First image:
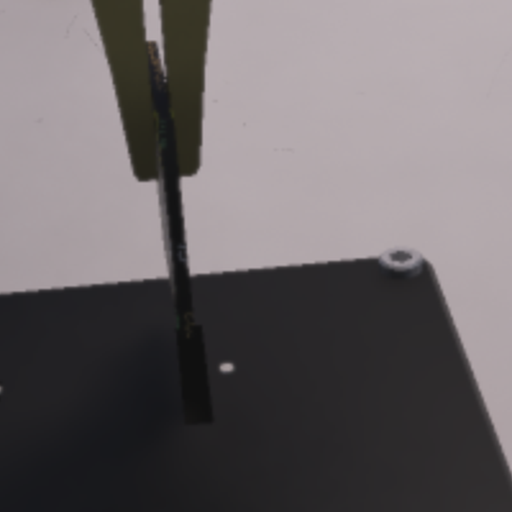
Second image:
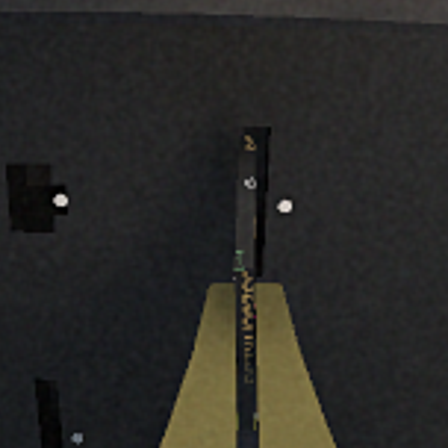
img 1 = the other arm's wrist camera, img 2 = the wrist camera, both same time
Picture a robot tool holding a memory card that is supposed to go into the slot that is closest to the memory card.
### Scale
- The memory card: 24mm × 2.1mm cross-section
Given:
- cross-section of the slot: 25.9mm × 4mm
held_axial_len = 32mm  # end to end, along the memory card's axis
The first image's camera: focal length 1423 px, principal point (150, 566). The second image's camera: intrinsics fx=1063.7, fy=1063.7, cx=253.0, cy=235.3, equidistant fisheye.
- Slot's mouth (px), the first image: (193, 372)
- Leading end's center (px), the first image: (179, 292)
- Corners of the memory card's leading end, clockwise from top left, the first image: (164, 251), (178, 249), (195, 337), (180, 339)
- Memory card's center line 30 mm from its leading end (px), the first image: (158, 92)
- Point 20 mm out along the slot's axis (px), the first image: (183, 249)
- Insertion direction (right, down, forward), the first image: [0.09, 0.75, 0.65]
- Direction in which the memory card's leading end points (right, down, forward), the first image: [0.11, 0.73, 0.67]
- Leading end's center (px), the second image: (248, 210)
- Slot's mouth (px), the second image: (253, 204)
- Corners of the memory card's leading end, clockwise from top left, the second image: (239, 134), (255, 134), (256, 280), (241, 280)
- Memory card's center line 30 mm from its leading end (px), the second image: (245, 344)
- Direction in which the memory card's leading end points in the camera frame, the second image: [0.01, -0.54, 0.84]
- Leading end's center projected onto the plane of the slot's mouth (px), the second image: (247, 175)
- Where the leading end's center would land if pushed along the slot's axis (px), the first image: (184, 355)
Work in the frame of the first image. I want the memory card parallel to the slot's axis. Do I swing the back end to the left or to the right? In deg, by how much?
Right, 1 degree
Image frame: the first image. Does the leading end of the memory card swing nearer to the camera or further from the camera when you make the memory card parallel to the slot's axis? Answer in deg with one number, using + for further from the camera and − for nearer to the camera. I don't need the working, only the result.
-2
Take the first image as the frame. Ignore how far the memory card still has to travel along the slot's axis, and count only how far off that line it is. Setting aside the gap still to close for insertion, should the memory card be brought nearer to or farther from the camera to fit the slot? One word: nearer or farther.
nearer
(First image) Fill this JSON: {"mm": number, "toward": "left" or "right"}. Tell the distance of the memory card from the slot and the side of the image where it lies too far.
{"mm": 1, "toward": "left"}
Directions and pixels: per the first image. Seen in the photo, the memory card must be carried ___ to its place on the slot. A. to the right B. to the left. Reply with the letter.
A
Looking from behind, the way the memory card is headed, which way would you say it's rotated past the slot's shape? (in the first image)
Counterclockwise.
